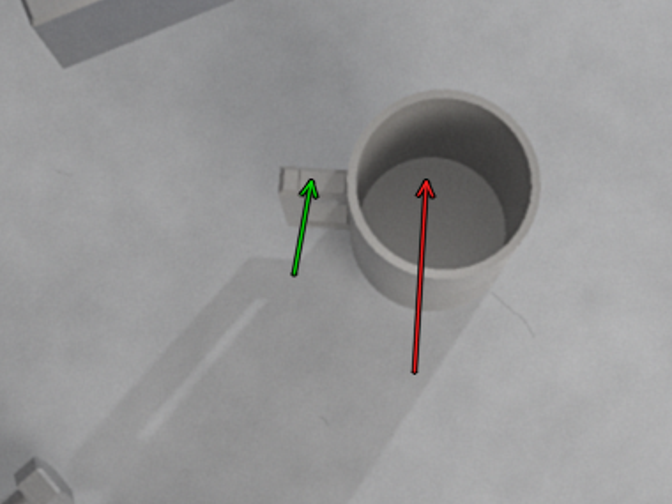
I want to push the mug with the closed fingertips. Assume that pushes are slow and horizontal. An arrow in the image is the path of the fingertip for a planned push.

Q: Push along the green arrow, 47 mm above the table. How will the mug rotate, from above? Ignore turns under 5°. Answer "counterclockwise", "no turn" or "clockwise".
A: clockwise
